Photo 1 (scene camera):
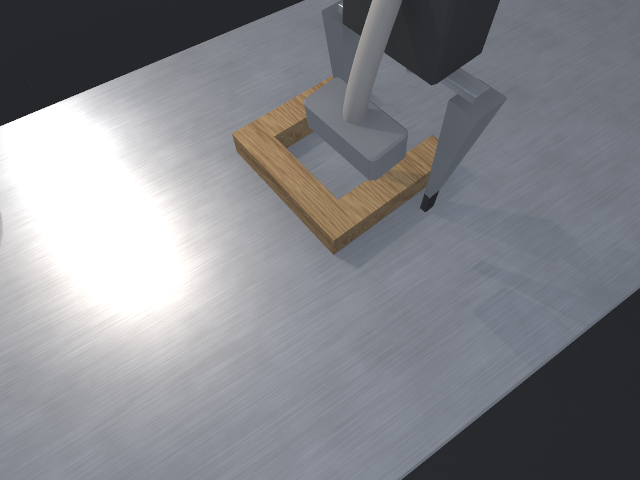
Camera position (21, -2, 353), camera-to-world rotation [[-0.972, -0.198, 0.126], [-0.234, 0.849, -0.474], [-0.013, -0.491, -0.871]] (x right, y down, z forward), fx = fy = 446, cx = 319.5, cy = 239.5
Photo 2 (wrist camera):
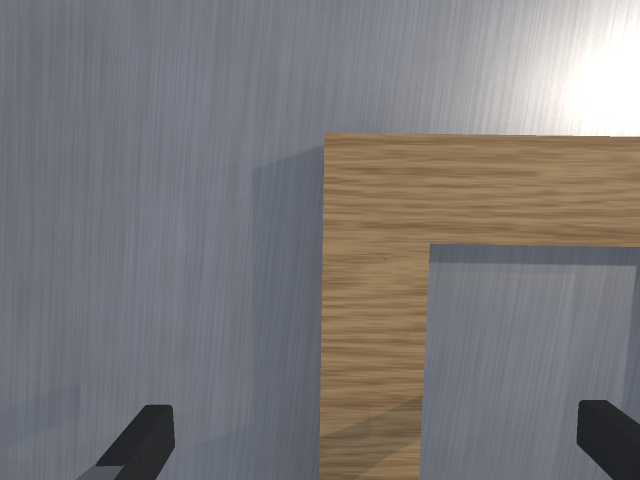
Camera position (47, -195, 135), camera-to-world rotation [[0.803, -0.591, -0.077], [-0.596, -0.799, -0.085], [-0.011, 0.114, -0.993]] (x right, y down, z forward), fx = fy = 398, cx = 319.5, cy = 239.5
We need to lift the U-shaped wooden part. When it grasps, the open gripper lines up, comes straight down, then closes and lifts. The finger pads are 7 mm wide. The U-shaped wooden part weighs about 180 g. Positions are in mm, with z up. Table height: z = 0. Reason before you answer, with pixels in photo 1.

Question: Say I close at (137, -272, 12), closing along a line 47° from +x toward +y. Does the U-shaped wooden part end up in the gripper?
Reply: Open fingertips: (235, 173) and (311, 135)
Their height above the table: 12 mm
Way in: clear.
The fingers overlap it by 15 mm from their tips.
Width at the pads: 29 mm
Once gripped, the pads press on it head-on.
Weight: about 180 g
Center of mass: (329, 159), 61 mm horizontally from the middle of where it's gripped
The pads can hold that.
Answer: Yes.
